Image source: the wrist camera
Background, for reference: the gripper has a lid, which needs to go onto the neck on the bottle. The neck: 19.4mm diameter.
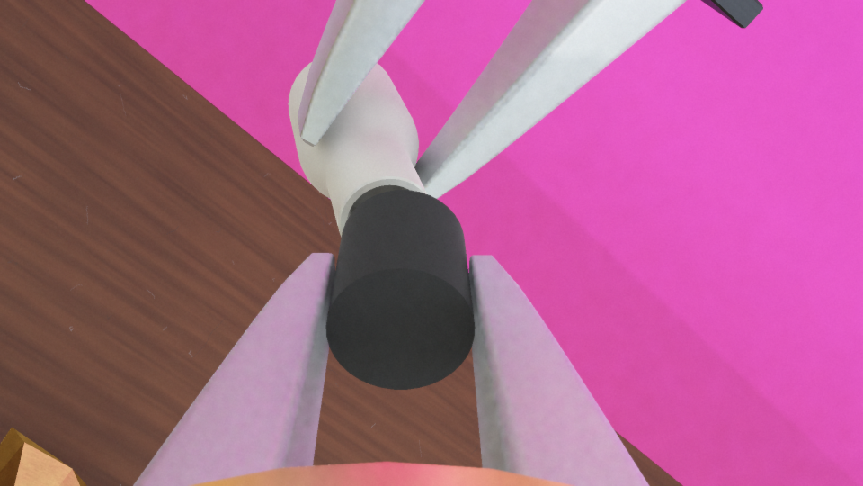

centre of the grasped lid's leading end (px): [403, 245]
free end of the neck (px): [386, 220]
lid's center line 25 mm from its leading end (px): [400, 321]
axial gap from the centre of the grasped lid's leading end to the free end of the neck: 9.5 mm
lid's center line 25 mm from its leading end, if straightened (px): [434, 326]
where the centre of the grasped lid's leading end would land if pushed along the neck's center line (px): [393, 219]
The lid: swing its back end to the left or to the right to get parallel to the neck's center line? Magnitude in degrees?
right, 11 deg
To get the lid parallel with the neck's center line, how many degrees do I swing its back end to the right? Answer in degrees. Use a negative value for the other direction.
11
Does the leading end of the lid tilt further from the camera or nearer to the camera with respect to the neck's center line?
further
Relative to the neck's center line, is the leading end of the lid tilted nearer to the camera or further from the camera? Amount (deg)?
further, 7 deg
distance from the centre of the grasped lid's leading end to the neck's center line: 1.4 mm
